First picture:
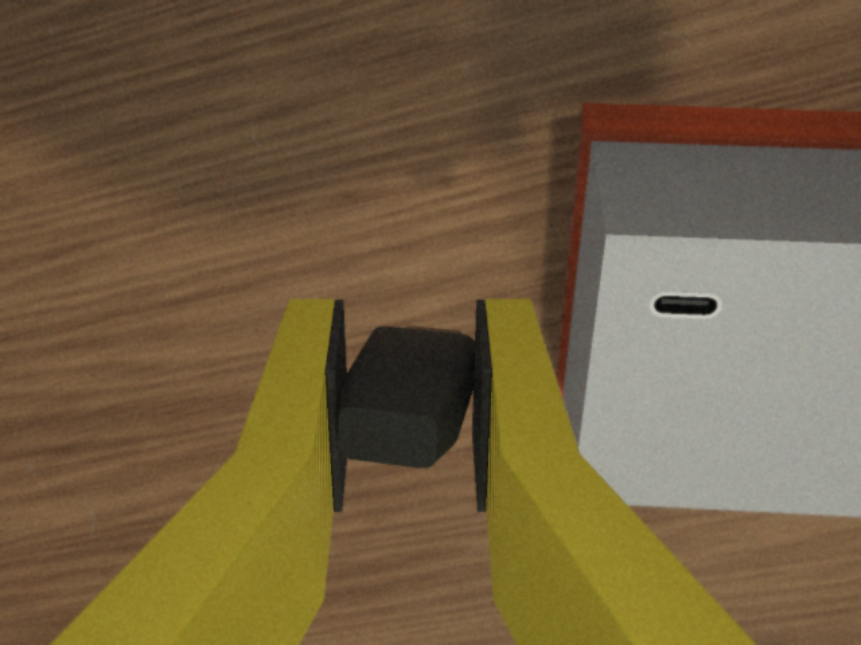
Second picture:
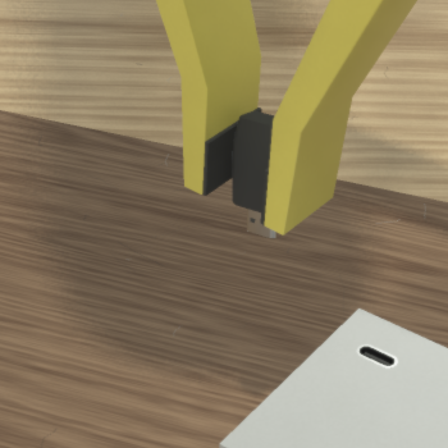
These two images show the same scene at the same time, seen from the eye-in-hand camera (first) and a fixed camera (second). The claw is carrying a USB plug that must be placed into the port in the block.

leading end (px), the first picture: (433, 336)
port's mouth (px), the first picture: (685, 305)
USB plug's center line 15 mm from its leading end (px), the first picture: (411, 385)
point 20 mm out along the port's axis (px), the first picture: (708, 396)
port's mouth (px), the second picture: (377, 356)
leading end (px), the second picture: (262, 234)
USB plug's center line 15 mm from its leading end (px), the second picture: (263, 172)
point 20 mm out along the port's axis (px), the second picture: (378, 288)
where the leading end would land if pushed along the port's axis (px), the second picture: (264, 287)
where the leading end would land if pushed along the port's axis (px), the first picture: (439, 268)
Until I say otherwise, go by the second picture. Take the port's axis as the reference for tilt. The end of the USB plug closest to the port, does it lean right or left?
It leans left.
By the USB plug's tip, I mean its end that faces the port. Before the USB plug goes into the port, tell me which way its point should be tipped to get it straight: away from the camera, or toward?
Away
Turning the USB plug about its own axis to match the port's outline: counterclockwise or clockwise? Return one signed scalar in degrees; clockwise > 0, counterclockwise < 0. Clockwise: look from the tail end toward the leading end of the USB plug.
0
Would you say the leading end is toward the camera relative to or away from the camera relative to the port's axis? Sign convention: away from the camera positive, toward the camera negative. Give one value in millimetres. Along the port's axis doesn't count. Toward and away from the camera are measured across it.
24.4
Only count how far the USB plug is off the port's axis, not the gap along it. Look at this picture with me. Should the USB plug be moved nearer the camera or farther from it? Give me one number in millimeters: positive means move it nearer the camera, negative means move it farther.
+24.4 mm
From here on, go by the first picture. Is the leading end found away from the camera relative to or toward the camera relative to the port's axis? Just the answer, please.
toward
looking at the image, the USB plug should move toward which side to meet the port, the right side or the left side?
the right side
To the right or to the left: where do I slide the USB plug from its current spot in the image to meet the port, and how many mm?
To the right, 34.1 mm
